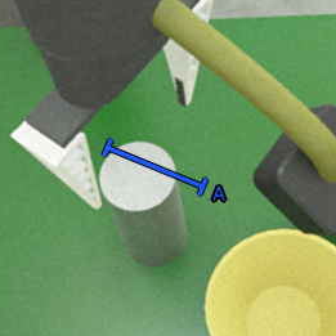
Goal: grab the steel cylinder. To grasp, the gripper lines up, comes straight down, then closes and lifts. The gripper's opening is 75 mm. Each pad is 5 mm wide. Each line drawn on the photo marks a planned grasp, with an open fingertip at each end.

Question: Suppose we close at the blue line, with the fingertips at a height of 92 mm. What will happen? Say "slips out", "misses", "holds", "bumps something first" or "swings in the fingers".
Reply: slips out
